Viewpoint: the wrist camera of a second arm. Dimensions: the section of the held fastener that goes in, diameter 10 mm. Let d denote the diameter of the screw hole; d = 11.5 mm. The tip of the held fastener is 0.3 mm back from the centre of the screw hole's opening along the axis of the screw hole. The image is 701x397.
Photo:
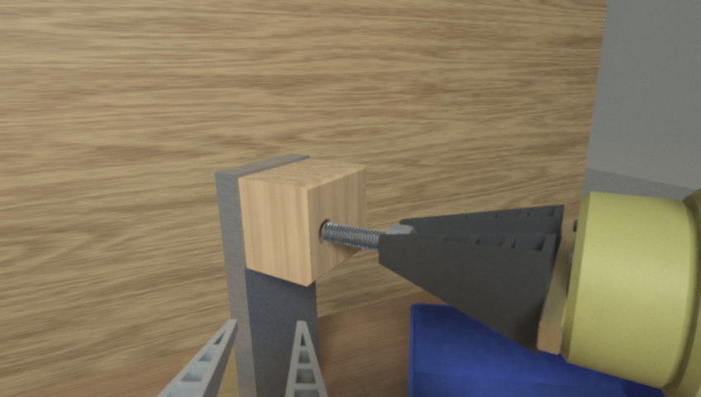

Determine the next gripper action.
It's lined up and straight, so slide it straight in.
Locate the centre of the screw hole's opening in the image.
x=326, y=231
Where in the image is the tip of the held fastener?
x=326, y=231
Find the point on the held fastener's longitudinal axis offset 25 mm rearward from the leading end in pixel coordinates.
x=370, y=239
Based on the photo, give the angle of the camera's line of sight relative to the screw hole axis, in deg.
57 deg
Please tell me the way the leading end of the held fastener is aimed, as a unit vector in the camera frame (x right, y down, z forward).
[-0.86, -0.12, 0.50]
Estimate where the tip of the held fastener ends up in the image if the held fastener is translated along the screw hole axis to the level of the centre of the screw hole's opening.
x=326, y=231
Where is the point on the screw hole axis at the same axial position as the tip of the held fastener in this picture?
x=326, y=231
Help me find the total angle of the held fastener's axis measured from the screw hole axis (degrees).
2 deg
